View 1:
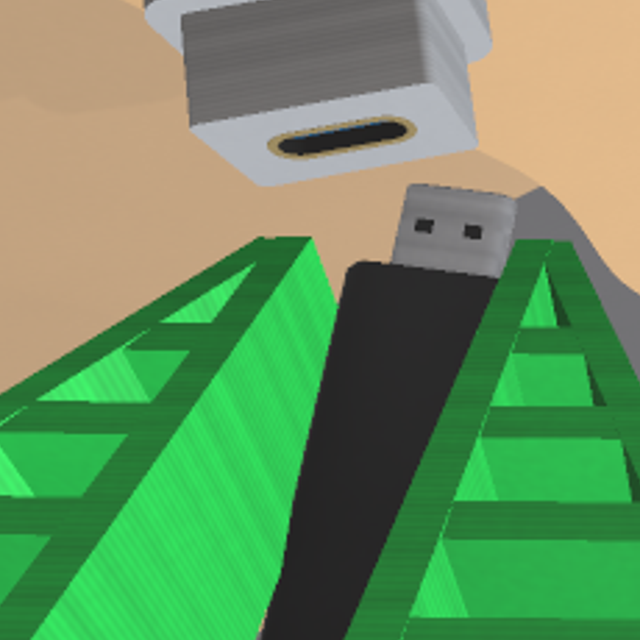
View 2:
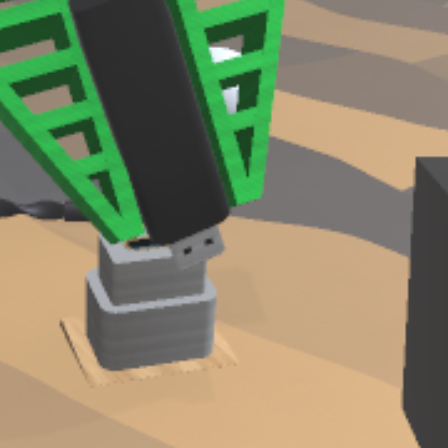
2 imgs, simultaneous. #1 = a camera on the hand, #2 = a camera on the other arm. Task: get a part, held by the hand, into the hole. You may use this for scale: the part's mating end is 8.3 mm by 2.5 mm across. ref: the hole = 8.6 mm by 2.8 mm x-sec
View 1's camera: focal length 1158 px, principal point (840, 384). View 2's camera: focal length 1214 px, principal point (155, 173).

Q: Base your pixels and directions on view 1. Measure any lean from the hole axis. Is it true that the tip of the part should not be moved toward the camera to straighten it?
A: Yes
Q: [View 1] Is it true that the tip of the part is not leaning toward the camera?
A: No
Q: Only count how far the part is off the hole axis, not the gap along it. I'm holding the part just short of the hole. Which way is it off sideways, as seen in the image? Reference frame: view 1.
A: Right.
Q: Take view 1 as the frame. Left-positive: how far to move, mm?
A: 8 mm
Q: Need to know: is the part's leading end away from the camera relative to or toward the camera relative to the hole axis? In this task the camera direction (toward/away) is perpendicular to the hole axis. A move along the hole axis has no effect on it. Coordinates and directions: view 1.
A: away
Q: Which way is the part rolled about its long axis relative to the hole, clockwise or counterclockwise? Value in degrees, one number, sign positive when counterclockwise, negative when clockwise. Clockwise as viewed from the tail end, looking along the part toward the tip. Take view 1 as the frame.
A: 0
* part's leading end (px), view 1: (463, 193)
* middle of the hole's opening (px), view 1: (343, 138)
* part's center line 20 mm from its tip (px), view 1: (406, 453)
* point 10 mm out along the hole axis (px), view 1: (359, 275)
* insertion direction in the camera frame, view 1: [-0.20, -0.96, 0.22]
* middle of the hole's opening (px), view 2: (152, 242)
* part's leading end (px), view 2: (201, 258)
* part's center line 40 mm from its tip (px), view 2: (128, 40)
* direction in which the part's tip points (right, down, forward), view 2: [0.27, 0.80, 0.53]
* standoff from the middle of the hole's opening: 1 mm
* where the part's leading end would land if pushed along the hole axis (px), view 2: (200, 266)
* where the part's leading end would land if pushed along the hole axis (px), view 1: (460, 175)
